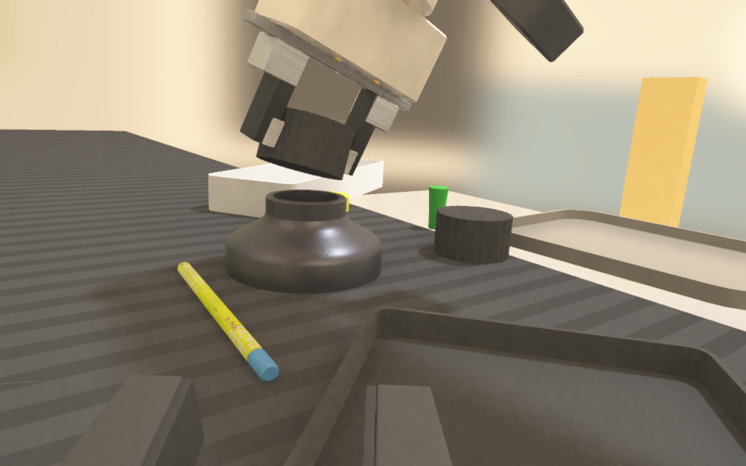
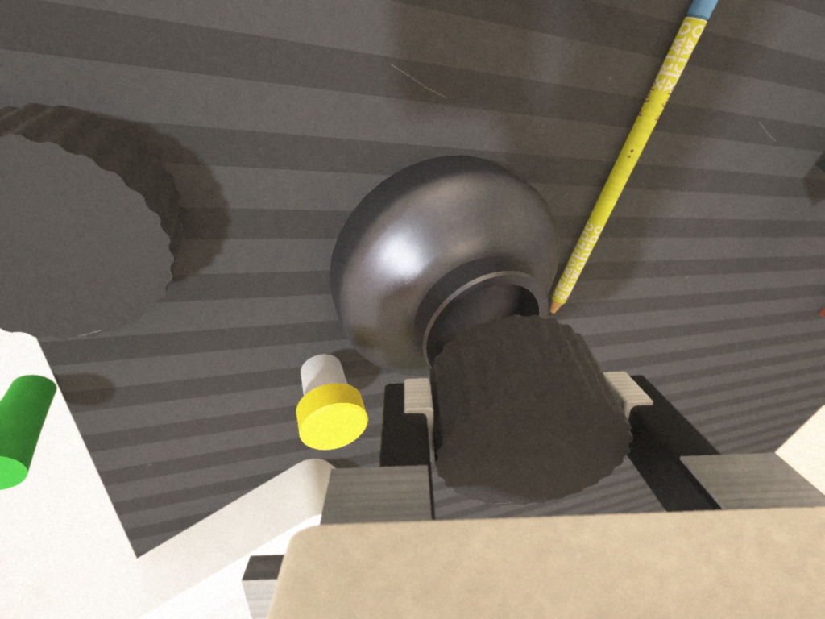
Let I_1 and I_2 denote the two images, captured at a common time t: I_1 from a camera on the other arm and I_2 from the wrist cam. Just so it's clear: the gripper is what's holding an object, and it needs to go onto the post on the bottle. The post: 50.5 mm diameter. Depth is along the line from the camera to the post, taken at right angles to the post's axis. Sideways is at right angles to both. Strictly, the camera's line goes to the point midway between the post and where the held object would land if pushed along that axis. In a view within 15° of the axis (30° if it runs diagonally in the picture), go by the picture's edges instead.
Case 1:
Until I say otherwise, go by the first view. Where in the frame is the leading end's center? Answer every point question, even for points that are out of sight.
(299, 168)

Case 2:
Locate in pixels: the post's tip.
(306, 195)

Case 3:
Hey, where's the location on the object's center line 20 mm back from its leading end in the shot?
(307, 137)

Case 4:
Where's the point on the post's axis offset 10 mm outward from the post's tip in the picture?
(306, 179)

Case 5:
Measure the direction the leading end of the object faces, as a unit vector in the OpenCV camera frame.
[-0.25, 0.97, 0.01]

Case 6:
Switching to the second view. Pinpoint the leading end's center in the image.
(509, 377)

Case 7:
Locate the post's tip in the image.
(488, 332)

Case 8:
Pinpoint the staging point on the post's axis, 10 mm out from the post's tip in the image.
(502, 350)

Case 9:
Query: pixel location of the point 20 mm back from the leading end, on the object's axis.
(522, 425)

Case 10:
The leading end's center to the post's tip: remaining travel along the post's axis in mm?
16.2 mm

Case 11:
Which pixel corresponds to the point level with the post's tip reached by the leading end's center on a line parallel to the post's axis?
(487, 346)

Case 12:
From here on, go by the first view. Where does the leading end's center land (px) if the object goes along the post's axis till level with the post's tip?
(299, 194)

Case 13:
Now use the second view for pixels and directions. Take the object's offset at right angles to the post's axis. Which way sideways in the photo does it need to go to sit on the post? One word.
right

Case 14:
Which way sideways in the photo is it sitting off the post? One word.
left

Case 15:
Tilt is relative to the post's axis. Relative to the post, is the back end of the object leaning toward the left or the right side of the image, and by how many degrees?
Toward the left side, 15 degrees

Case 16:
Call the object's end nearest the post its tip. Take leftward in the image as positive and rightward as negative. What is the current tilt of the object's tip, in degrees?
-15°

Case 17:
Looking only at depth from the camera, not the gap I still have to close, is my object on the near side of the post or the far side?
It's on the far side.

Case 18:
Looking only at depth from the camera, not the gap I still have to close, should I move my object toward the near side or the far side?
Toward the near side.
